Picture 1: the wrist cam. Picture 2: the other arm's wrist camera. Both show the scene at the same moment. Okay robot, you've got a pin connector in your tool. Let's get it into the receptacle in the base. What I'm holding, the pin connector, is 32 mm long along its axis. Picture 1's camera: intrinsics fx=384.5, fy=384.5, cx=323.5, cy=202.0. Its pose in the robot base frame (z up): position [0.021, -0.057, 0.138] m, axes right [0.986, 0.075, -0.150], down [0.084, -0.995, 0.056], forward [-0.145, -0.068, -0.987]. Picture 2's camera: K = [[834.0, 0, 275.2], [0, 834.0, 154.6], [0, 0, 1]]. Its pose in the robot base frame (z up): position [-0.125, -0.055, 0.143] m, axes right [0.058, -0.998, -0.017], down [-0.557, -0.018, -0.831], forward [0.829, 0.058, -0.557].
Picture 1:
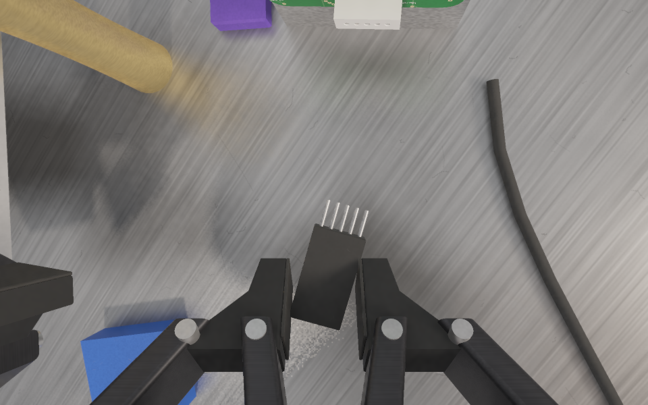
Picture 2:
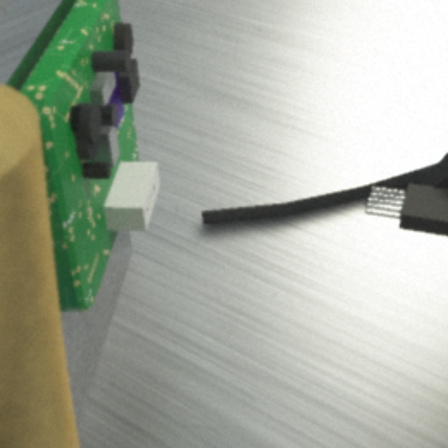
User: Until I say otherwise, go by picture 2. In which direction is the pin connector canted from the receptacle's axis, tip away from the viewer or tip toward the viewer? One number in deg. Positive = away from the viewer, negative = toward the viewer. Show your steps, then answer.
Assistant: If it were straight, the pin connector would be seen about 93° from end-on
It's seen about 84° from end-on
Its back end leans 93 - 84 = 9° toward the viewer, so its tip points away from the viewer
Answer: 9

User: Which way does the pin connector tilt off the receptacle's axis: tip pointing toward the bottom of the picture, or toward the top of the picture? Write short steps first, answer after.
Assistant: Tip at (368, 200)
10 mm back along its center line: (417, 207)
If it were straight, that would be at (417, 201)
The difference has a component of 6.4 px toward the bottom of the picture
At about 4.91 px/mm, that's 6.4 / 4.91 = 1.3 mm
Its back end leans asin(1.3 / 10) = 7° that way, so its tip points toward the top of the picture
Answer: up

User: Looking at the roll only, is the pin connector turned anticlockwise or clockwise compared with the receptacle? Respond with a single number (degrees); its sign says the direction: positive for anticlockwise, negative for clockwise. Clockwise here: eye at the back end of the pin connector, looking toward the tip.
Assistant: -9

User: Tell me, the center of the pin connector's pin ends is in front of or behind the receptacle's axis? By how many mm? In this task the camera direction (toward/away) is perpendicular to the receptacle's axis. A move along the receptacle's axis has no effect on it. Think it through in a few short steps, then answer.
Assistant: Picture 2: tip at (368, 200), receptacle at (151, 195)
Picture 1: tip at (347, 205), receptacle at (367, 24)
Let g be the gap along the axis, d the offset away from picture 2's camera, and s the offset downward in picture 2
s ≈ 0.0 mm
In picture 2 it looks 44.1 mm out along the axis: 0.98 g + 0.2 d = 44.1
In picture 1 it looks -1.2 mm across the axis (right is positive): 0.84 d - 0.54 s = -1.2
Solving: g = 45.3 mm, d = -1.4 mm
Answer: 1.4 mm in front

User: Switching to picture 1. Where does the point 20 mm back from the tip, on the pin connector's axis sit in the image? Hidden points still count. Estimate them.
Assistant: (326, 278)

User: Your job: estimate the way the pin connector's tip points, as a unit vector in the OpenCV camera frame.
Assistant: [0.27, -0.96, -0.11]

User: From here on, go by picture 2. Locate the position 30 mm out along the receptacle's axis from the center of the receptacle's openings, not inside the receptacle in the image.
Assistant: (294, 198)

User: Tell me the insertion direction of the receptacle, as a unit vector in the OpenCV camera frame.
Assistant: [-1.00, -0.02, 0.06]

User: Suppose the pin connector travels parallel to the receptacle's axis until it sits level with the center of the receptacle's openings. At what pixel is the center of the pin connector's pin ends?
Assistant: (150, 195)

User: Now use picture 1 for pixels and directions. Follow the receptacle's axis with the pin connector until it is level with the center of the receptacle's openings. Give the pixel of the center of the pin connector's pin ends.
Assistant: (362, 22)

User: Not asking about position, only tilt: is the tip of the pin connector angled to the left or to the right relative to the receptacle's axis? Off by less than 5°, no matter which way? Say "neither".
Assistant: right

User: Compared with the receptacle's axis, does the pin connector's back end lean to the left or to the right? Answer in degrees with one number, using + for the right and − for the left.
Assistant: -12
